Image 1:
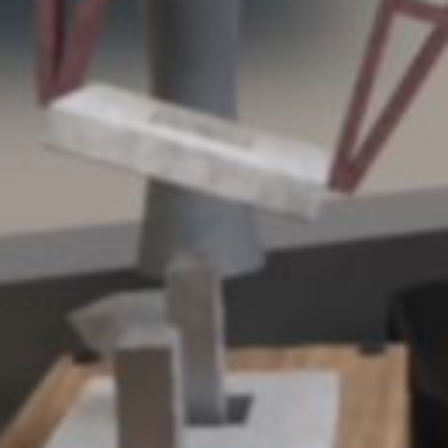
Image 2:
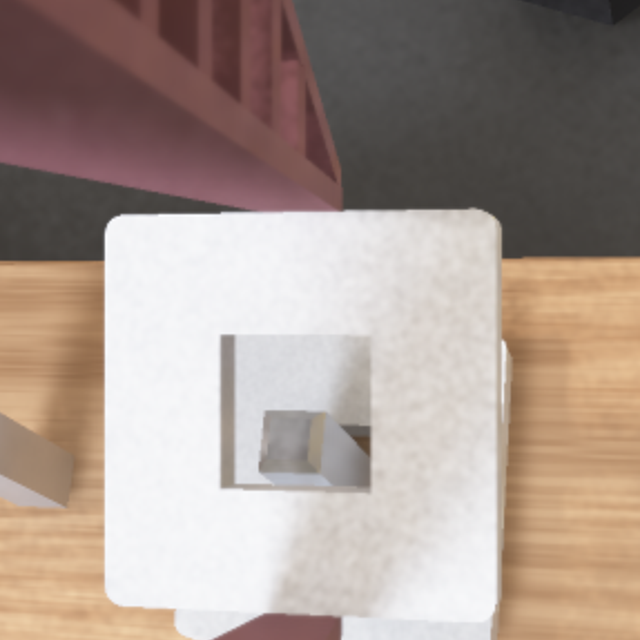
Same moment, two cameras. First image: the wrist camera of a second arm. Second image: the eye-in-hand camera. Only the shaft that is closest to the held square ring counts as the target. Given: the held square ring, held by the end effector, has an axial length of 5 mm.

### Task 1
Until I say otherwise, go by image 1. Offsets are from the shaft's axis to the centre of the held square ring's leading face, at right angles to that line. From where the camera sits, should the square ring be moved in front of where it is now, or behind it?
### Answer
in front
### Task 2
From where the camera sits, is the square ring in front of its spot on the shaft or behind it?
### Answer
behind
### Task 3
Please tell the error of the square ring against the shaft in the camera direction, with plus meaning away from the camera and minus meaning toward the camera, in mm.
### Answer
+5 mm
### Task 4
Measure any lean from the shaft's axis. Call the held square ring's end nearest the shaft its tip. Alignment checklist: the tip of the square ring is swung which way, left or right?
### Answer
left
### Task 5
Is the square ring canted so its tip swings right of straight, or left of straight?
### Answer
Left
